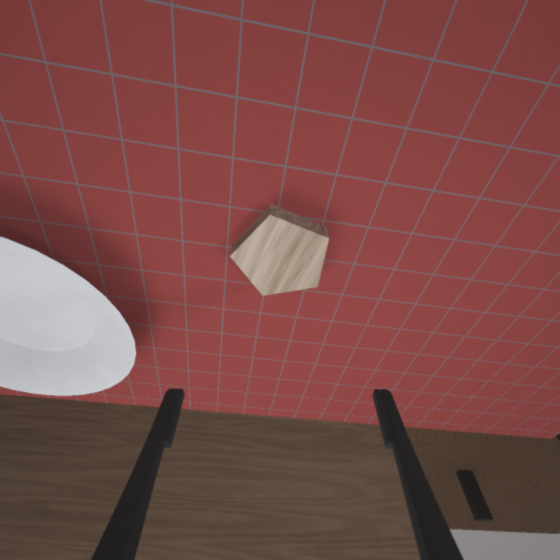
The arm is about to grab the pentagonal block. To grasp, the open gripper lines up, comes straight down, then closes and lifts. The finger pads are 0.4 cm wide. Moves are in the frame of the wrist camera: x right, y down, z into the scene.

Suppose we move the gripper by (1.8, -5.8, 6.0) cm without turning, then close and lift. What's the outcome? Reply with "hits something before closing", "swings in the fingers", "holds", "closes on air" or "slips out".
hits something before closing
